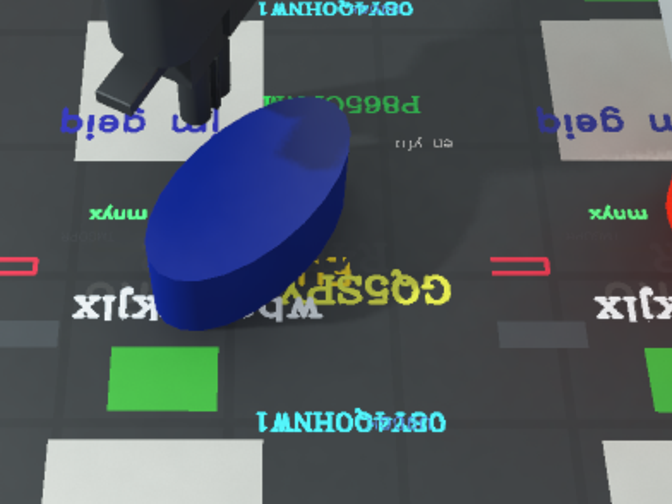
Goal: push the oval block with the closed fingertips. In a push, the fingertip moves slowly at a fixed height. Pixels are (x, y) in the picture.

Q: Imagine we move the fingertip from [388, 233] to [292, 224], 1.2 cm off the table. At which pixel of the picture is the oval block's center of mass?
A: [250, 212]

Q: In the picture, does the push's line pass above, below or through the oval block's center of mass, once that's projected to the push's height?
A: Through it

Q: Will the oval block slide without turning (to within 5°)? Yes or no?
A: Yes
